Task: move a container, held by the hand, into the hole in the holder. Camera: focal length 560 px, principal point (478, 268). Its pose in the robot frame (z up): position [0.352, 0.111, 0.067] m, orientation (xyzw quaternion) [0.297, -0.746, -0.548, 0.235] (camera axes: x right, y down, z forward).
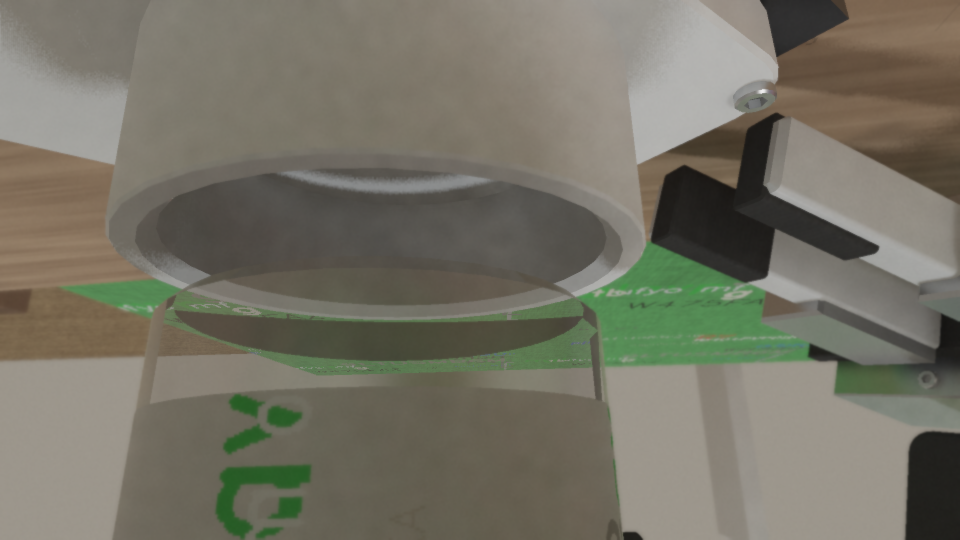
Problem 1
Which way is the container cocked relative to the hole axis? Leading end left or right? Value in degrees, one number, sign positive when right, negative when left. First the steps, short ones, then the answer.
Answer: Leading end at (389, 325)
20 mm back along its center line: (385, 471)
If it were straight, that would be at (386, 471)
The difference has a component of 0.8 px left
At about 7.56 px/mm, that's 0.8 / 7.56 = 0.1 mm
Its tail end leans asin(0.1 / 20) = 0° that way
So: 0

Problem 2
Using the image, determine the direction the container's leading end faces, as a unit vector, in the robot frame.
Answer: [-0.03, 0.04, -1.00]

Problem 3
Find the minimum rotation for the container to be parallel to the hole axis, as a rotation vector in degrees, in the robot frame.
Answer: [-2, -2, 0]

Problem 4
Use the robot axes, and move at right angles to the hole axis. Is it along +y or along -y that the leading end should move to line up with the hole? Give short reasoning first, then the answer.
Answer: Move right ≈ 0.5 mm, along [-0.81, -0.58, 0.00]
Move farther from the camera ≈ -0.6 mm, along [-0.58, 0.81, 0.00]
y: 0.5 × -0.58 + -0.6 × 0.81 = -0.8 mm
So: -y

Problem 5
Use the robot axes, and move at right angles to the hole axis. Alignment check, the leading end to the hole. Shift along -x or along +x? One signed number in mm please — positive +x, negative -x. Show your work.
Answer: Move right ≈ 0.5 mm, along [-0.81, -0.58, 0.00]
Move farther from the camera ≈ -0.6 mm, along [-0.58, 0.81, 0.00]
x: 0.5 × -0.81 + -0.6 × -0.58 = -0.1 mm
So: -0.1

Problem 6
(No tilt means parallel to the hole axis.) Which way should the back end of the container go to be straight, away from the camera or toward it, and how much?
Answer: Away from the camera, 3 degrees.

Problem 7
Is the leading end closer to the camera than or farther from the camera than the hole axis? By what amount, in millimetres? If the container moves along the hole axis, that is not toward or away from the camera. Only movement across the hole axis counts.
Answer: 0.6 mm farther

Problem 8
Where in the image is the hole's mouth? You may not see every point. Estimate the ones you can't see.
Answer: (393, 270)

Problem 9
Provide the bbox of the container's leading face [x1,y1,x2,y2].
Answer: [173, 256, 582, 360]

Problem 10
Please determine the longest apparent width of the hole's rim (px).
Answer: 453

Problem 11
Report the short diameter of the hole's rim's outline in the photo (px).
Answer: 136

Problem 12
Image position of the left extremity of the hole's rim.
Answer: (170, 266)

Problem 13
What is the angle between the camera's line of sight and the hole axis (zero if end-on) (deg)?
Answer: 73

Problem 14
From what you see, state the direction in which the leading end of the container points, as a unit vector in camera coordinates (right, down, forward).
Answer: [-0.03, -0.94, 0.34]

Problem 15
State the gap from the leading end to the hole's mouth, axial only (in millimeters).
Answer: 8.1

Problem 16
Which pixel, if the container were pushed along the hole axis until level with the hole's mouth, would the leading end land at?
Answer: (390, 271)
